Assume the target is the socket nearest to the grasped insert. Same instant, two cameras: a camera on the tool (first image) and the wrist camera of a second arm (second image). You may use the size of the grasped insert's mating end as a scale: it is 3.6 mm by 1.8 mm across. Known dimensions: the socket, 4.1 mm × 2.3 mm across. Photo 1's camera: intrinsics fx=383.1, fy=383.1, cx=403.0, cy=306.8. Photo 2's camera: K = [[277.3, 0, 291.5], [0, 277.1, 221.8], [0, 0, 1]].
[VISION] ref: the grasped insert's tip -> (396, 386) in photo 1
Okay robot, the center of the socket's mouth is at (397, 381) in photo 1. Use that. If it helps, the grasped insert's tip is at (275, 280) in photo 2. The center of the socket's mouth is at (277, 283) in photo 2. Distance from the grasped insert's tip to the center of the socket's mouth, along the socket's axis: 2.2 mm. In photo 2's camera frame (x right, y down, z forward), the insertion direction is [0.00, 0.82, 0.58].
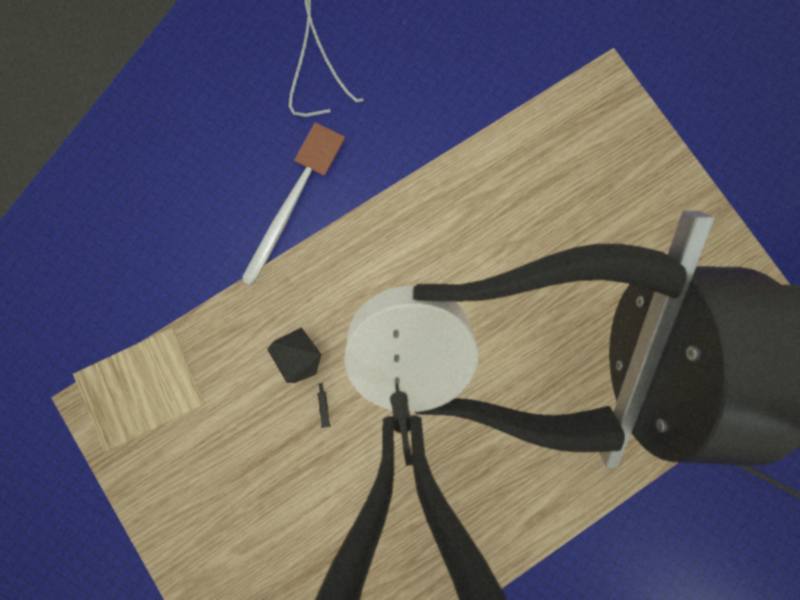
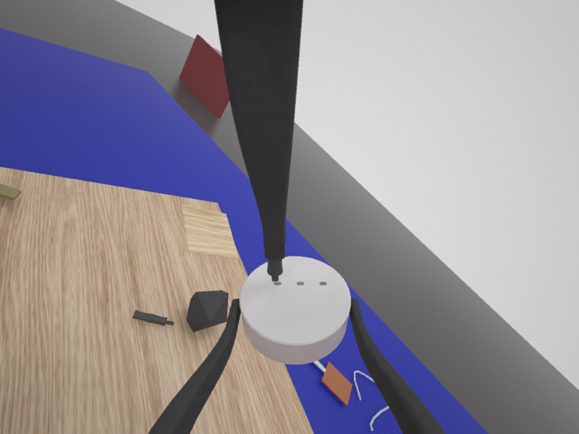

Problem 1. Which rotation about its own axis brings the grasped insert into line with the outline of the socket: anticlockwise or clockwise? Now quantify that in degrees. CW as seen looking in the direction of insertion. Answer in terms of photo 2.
Hard to tell from this view: somewhere between 29° clockwise and 4° anticlockwise. A closer look or another angle would help.

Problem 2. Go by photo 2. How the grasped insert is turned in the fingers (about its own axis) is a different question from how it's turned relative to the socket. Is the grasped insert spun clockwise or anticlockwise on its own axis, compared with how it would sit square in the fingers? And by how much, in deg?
Hard to tell from this view: somewhere between 4° clockwise and 29° anticlockwise. I'd look again from closer, or from another side.

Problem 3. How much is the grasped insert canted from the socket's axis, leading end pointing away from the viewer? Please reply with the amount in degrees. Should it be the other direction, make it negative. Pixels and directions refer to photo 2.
5

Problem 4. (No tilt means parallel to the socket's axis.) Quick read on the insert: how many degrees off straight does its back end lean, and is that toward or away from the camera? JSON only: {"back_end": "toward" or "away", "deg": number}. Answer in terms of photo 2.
{"back_end": "toward", "deg": 5}

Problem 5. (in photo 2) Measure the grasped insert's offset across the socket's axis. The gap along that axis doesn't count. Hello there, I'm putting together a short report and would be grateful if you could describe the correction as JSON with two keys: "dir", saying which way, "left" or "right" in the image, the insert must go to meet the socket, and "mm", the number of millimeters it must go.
{"dir": "right", "mm": 1.1}

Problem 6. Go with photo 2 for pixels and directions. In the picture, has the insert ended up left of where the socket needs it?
Yes
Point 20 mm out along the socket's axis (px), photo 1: (398, 416)
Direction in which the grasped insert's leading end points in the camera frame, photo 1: [-0.12, -0.46, 0.88]
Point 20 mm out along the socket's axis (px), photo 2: (276, 254)
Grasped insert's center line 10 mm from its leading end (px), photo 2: (274, 267)
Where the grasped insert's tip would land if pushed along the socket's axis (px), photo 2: (275, 283)
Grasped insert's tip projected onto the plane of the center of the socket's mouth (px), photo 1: (396, 383)

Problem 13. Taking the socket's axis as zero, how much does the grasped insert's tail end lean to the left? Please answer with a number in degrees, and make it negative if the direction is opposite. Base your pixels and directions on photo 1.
-5
